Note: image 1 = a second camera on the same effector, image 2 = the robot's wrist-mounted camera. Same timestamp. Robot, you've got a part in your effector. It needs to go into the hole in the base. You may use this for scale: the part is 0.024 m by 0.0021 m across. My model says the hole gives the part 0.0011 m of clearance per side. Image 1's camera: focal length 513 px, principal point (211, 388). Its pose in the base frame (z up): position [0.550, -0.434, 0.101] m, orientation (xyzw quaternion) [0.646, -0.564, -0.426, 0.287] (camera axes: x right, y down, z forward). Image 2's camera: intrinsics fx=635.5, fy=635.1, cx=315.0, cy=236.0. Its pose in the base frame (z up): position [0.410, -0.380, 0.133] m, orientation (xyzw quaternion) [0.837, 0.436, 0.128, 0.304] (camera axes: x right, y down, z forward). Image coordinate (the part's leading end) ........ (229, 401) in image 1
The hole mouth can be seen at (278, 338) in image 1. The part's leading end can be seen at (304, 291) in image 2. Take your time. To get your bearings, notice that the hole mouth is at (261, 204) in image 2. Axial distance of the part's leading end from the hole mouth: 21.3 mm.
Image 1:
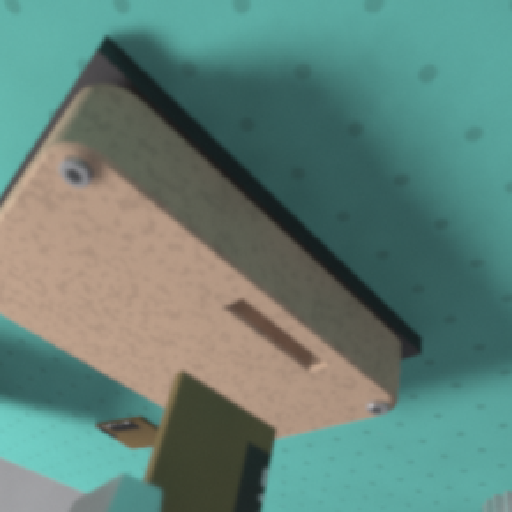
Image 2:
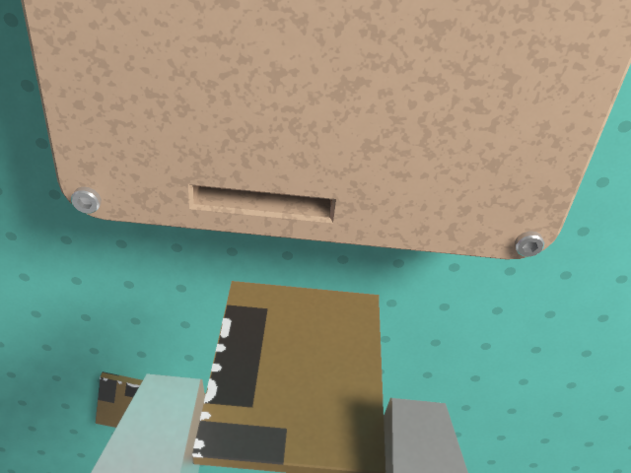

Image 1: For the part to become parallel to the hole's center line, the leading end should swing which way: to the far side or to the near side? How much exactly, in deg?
0 deg
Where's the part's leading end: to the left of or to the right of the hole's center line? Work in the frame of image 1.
Left
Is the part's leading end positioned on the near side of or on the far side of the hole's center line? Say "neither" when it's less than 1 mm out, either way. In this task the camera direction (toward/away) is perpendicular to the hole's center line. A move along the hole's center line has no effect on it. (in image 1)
Near side
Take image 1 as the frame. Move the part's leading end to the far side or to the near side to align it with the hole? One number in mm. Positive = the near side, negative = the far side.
-7
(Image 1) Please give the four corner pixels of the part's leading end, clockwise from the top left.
(176, 372), (183, 368), (277, 428), (269, 430)
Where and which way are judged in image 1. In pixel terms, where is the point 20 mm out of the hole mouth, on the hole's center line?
(261, 419)
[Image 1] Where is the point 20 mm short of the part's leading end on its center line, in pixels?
(204, 505)
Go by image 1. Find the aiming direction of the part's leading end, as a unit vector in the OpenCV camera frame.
[0.23, -0.85, 0.47]
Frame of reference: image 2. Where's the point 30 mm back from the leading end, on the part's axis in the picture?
(289, 454)
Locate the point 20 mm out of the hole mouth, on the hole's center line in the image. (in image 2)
(247, 275)
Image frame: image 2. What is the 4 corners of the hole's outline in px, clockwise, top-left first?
(192, 187), (332, 201), (329, 219), (192, 206)
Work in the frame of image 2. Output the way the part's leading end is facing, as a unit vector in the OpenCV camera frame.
[0.05, -0.62, 0.78]
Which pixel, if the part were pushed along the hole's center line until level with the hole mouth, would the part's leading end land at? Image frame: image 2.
(312, 214)
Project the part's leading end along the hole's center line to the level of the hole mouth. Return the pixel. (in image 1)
(251, 312)
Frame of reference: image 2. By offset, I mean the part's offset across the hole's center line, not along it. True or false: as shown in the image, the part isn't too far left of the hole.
True
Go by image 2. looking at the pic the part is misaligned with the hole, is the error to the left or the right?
to the right
